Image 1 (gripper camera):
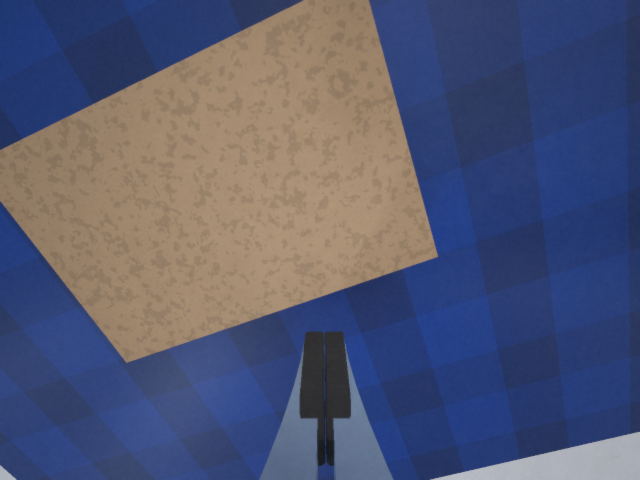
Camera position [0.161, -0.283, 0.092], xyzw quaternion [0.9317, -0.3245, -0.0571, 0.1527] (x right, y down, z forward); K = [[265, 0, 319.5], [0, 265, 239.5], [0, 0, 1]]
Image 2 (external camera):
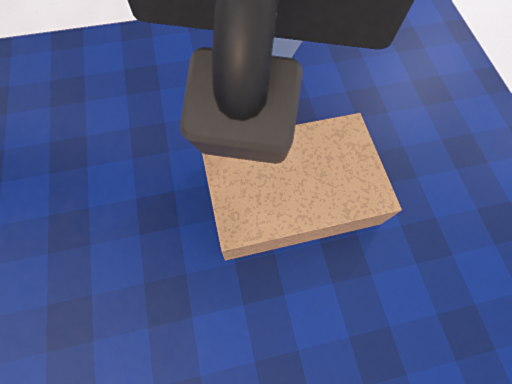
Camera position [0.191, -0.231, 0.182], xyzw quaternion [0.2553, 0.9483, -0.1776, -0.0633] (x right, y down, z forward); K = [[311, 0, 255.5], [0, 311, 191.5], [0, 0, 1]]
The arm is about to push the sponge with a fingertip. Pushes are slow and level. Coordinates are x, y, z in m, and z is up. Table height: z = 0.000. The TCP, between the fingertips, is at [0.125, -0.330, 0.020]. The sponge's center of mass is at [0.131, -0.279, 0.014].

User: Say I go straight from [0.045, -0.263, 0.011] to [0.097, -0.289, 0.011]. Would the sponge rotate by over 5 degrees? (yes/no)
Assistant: yes
